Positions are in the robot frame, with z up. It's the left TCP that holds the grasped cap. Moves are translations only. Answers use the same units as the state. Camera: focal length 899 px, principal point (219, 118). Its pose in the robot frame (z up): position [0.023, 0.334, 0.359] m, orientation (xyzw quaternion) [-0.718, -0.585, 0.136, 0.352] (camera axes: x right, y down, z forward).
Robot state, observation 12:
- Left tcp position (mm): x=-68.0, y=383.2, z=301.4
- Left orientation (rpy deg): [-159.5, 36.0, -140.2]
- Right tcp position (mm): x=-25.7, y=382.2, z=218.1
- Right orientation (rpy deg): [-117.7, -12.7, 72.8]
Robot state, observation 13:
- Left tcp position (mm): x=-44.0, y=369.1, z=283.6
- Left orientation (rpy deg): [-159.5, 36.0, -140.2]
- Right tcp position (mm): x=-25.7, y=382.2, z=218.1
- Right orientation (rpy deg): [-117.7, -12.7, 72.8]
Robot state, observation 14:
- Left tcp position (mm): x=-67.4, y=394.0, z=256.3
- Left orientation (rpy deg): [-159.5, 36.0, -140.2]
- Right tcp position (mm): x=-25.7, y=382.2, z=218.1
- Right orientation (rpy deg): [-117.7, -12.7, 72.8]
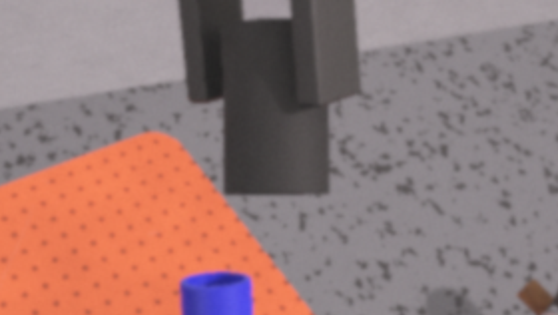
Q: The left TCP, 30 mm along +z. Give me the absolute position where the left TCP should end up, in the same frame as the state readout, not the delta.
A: x=-67.4, y=394.0, z=286.3
